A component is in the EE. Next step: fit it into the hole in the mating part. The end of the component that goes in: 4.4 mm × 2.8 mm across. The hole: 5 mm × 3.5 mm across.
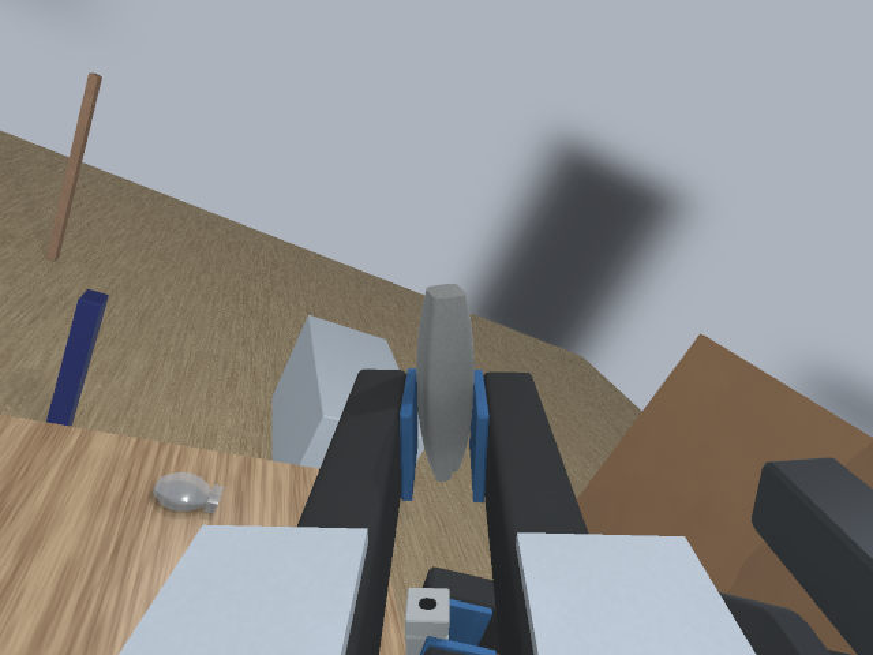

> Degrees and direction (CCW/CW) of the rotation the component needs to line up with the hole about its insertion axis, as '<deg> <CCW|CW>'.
21 CW
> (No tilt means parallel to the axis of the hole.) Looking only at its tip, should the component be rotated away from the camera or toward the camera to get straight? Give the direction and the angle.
Toward the camera, 7°
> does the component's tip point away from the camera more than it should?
yes
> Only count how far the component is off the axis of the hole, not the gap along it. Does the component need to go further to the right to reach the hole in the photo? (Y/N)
N
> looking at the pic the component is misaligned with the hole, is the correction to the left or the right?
to the left
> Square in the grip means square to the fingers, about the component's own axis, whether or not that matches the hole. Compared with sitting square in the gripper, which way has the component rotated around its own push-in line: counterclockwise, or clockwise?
It has rotated counterclockwise, by 21 degrees.
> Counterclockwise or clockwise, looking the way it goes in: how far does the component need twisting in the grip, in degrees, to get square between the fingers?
clockwise, 21 degrees
